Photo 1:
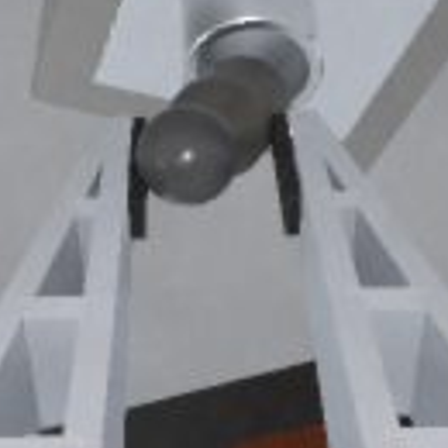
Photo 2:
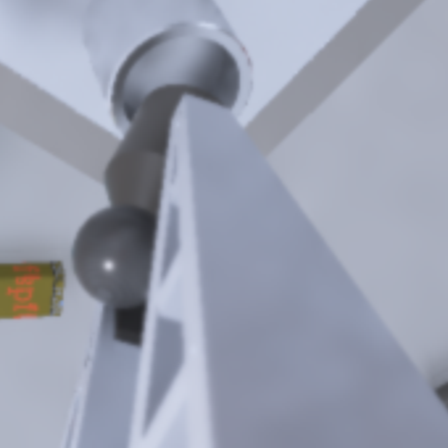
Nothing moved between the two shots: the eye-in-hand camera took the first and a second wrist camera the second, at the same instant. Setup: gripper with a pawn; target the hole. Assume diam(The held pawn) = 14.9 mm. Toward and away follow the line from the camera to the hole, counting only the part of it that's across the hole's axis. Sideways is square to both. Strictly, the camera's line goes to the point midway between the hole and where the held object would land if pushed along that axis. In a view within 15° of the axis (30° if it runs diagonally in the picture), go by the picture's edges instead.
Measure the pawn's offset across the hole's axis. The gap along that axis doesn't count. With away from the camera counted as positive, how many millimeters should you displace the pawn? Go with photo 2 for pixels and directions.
-1.2 mm

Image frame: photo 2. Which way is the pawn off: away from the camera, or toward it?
away

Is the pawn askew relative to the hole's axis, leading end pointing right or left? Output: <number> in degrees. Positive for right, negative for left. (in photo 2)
34

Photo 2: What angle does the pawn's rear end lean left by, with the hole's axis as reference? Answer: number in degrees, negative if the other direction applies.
34

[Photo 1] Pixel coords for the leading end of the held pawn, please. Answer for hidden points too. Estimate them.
(244, 102)

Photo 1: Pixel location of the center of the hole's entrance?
(252, 74)

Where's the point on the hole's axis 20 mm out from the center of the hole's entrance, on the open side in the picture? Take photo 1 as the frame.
(261, 166)

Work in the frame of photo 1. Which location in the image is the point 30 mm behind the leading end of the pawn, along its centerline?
(180, 162)

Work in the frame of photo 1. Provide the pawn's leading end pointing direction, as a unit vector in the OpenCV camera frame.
[0.35, -0.32, 0.88]

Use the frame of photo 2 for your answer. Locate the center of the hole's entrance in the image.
(181, 91)

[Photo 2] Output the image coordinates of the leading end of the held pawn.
(189, 123)

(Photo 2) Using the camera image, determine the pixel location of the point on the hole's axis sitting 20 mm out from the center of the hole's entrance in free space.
(220, 167)

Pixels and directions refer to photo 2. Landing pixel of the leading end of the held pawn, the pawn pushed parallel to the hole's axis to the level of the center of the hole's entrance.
(178, 100)

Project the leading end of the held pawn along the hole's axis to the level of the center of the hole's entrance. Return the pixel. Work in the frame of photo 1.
(242, 74)
